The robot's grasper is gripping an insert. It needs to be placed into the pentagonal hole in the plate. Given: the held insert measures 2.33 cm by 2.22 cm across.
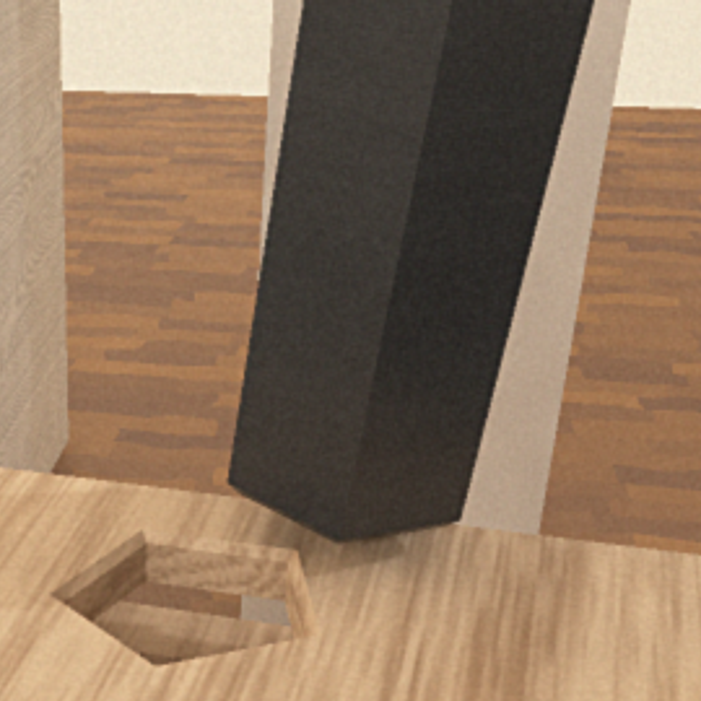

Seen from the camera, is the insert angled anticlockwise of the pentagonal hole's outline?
Yes
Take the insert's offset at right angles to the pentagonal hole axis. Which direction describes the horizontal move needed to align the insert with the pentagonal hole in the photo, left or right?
Left
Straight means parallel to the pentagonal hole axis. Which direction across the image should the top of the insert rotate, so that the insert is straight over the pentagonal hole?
Left
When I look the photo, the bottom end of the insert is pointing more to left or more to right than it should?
left
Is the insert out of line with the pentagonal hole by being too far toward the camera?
No
